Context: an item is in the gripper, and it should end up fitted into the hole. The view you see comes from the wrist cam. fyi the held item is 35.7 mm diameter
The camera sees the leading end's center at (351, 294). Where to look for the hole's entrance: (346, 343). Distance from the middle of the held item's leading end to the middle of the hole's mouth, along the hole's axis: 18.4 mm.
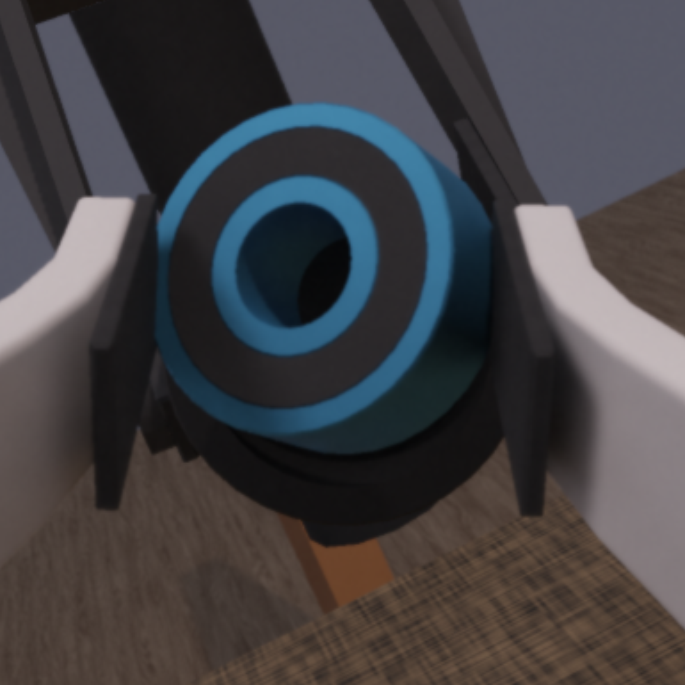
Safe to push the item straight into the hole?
Not yet. Swing the item's tail end 25° right and 18° down in the image, pivoting on its leading end. Move the item 8.1 mm down in the image. Then push it straight in.
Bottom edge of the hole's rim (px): (346, 486)
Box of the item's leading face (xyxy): [212, 143, 502, 453]
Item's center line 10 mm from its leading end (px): (313, 275)
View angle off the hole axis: 8°
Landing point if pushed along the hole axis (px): (349, 278)
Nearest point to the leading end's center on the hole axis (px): (348, 366)
